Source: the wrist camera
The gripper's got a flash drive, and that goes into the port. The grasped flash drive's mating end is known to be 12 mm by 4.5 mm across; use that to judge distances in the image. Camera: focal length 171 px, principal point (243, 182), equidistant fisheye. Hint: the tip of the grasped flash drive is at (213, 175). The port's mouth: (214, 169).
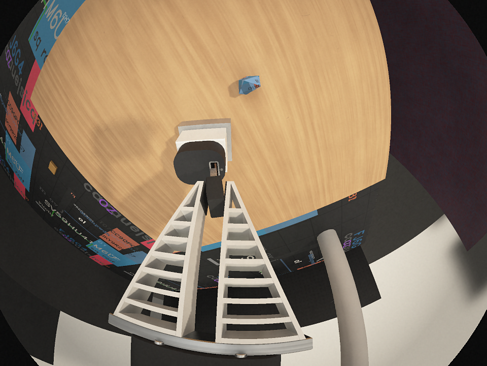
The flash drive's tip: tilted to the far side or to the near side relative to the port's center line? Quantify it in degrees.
2° to the far side
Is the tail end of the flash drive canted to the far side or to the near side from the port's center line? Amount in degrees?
2° to the near side
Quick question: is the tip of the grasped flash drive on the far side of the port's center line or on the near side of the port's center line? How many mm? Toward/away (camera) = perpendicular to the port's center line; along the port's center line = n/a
0 mm
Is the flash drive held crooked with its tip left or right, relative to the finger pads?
Left
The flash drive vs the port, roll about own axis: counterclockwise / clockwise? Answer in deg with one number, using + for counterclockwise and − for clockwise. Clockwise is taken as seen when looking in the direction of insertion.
0
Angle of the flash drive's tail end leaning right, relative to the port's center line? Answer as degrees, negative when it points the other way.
7
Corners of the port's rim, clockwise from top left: (210, 162), (217, 162), (218, 176), (212, 176)
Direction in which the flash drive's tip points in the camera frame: [-0.19, -0.62, 0.76]
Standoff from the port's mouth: 7 mm
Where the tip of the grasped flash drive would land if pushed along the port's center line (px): (214, 169)
